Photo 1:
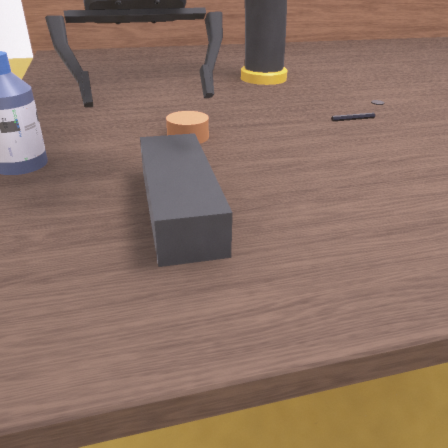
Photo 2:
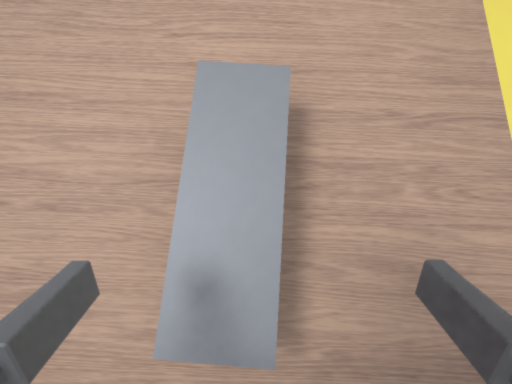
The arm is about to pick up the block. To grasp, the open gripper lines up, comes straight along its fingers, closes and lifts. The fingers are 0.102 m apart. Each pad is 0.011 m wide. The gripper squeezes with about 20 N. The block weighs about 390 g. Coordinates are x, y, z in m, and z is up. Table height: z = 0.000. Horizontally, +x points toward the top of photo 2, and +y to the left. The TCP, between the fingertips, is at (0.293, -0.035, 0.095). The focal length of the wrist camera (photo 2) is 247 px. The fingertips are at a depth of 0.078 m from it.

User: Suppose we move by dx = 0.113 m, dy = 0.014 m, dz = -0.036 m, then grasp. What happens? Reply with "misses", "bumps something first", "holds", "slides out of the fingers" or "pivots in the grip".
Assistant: misses
